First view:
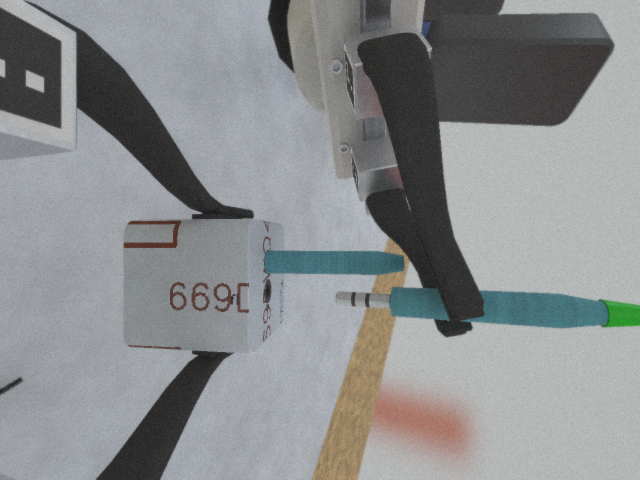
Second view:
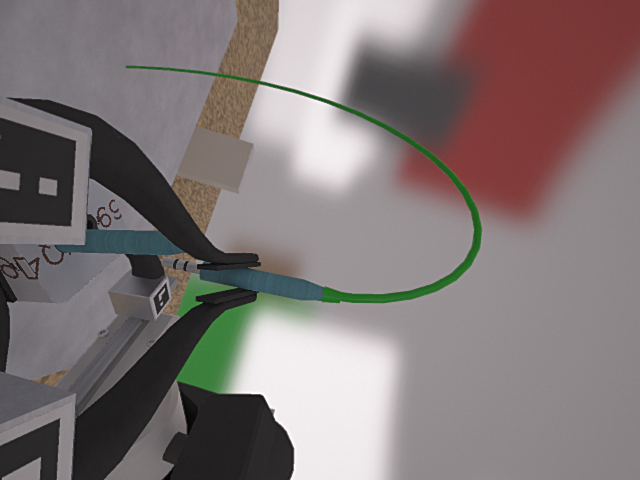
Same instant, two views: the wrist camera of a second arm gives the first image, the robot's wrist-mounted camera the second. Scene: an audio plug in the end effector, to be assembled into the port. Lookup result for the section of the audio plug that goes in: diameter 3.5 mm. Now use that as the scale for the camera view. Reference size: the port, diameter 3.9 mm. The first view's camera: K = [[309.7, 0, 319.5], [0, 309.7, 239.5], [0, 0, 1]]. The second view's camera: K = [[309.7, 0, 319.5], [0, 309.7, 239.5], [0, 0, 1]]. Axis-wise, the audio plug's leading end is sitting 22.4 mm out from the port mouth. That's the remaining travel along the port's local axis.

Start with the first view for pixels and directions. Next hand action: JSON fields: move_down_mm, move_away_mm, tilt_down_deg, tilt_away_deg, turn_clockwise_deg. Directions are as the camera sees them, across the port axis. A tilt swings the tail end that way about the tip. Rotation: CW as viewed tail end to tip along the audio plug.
{"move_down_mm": -1.5, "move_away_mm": 13.0, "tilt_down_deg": -2, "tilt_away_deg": 12, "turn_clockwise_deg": 0}
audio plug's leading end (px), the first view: (336, 298)
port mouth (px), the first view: (267, 291)
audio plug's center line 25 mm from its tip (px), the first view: (441, 304)
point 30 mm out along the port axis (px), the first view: (366, 293)
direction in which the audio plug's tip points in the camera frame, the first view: [-0.94, 0.01, 0.33]
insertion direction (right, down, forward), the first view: [-0.99, 0.00, 0.14]
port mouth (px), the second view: (87, 225)
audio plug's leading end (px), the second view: (163, 261)
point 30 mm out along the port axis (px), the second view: (174, 227)
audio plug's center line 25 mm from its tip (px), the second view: (236, 276)
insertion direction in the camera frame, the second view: [-0.99, -0.02, 0.12]
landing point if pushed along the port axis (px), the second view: (103, 259)
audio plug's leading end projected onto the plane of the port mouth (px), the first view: (253, 296)
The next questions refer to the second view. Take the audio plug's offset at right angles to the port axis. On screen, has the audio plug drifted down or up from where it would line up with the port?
Down
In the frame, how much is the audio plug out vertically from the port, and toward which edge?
11.3 mm, toward the bottom edge
